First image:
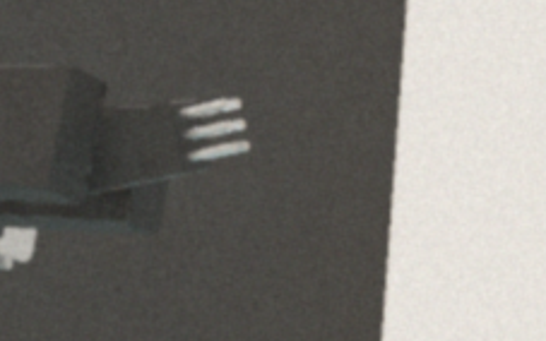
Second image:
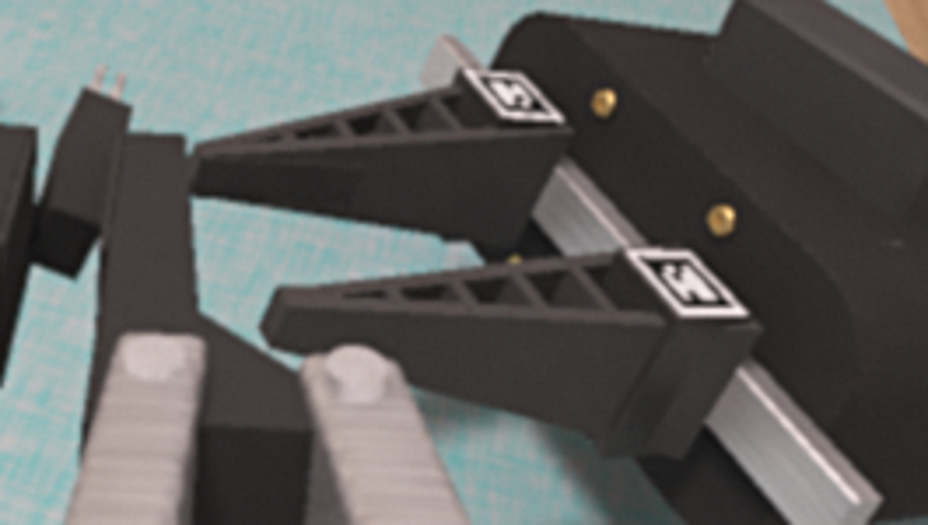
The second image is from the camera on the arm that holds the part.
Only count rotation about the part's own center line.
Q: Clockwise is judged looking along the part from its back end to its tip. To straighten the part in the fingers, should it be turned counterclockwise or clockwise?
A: counterclockwise
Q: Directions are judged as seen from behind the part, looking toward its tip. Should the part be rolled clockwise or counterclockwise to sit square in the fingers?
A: counterclockwise
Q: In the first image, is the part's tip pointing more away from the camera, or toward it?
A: toward
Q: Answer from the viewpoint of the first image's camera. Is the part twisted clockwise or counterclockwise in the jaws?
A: counterclockwise
